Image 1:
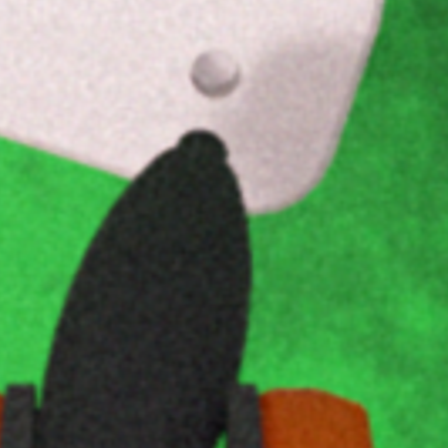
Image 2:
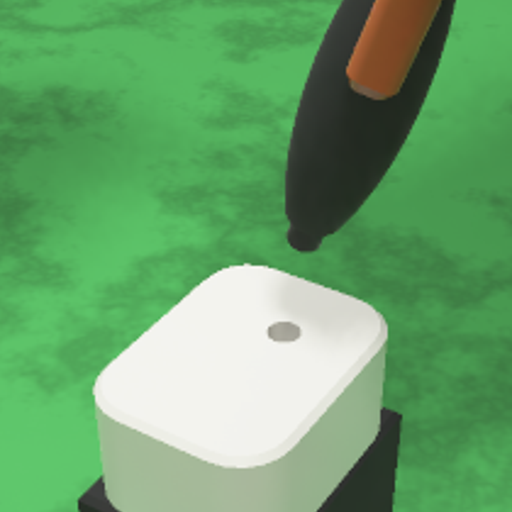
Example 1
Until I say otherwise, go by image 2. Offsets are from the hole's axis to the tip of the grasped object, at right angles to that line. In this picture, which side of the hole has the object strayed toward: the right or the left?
It has strayed toward the right.
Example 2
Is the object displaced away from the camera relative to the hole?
No
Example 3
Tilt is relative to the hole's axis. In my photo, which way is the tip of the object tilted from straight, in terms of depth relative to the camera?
Away from the camera
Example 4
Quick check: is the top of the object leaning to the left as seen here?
No.
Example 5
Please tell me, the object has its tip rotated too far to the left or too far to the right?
Too far to the left.
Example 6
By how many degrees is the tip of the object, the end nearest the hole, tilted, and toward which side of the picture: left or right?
14.4° to the left
